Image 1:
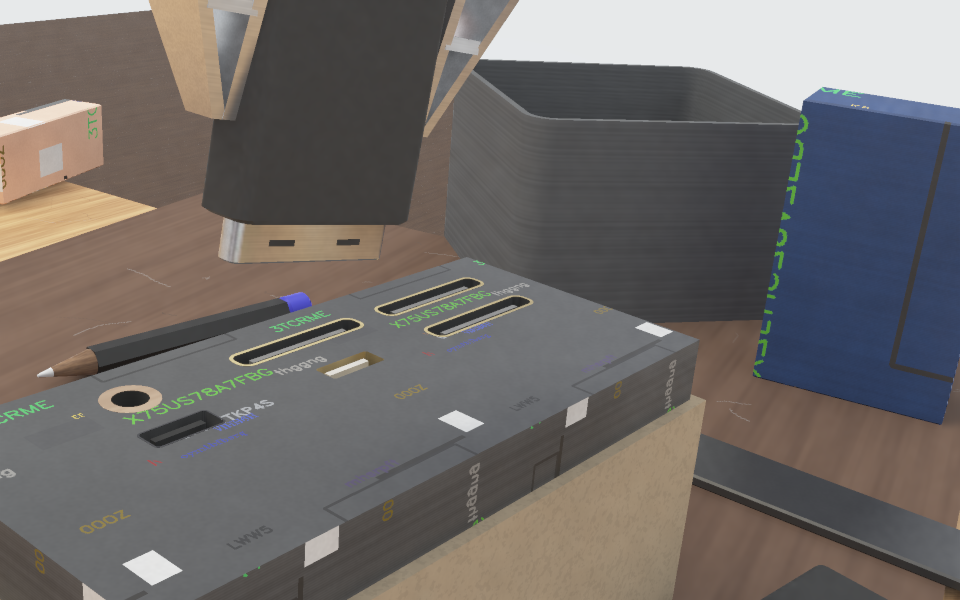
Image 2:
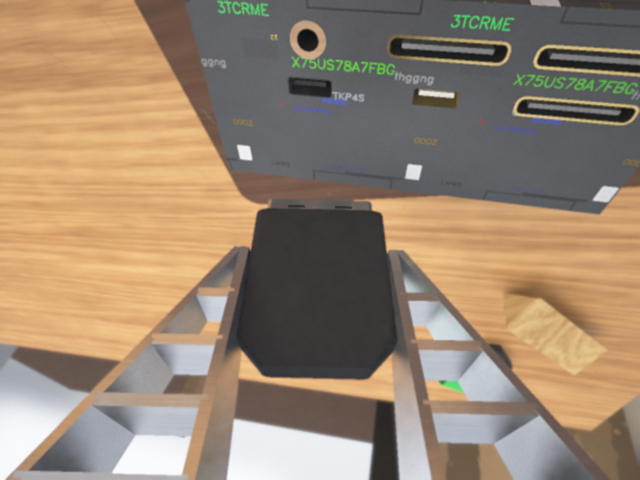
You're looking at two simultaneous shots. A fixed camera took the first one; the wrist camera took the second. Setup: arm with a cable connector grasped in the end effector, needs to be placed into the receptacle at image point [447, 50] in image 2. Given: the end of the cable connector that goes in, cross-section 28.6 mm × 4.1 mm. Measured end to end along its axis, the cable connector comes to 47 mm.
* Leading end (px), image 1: (303, 258)
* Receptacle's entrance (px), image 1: (299, 341)
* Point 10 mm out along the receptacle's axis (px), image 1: (300, 290)
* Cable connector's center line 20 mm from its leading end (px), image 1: (325, 120)
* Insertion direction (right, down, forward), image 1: [-0.08, 0.93, 0.36]
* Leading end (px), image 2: (319, 204)
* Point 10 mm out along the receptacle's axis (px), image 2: (447, 69)
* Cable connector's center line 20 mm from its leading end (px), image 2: (318, 262)
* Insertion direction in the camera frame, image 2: [0.20, -0.77, 0.61]
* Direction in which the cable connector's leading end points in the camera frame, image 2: [0.02, -0.78, 0.63]
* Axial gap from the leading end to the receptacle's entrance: 31 mm
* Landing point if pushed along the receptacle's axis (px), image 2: (338, 137)
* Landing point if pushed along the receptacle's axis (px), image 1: (297, 448)

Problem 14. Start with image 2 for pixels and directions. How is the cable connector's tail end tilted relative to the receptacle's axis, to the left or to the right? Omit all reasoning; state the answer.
Right

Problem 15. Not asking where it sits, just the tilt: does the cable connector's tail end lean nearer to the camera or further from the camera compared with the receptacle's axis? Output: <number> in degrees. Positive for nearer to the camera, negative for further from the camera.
1

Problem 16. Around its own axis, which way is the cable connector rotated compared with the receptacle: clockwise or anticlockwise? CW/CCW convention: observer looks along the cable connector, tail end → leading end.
Clockwise

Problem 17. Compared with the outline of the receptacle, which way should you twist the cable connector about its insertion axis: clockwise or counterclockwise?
Twist it counterclockwise.

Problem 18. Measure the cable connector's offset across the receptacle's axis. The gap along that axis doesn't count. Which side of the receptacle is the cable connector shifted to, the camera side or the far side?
The far side, 31 mm.

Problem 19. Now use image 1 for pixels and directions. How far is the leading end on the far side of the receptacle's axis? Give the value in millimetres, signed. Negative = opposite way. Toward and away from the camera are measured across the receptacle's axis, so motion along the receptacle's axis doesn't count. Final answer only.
-41

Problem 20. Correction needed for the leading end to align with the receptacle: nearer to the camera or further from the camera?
Further
